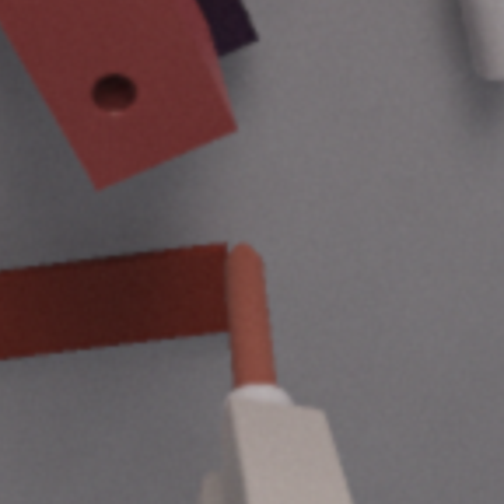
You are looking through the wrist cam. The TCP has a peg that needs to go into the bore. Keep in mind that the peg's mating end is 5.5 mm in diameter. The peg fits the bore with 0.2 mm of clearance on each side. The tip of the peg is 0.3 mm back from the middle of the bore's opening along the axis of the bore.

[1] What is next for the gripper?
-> Tilt the peg's back end 5° right, pivoting on its tip. Shift the peg 12.8 mm left and 27.7 mm to the near side. Then slide it straight in.
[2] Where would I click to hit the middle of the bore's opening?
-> (114, 94)
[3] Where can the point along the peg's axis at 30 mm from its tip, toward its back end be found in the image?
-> (255, 391)
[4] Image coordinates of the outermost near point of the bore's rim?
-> (109, 75)
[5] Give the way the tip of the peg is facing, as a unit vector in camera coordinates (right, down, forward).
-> [0.00, -0.71, 0.71]
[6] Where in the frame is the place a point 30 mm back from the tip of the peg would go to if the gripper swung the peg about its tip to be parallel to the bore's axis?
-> (274, 384)
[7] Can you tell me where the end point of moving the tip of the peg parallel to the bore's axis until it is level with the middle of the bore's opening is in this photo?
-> (242, 249)
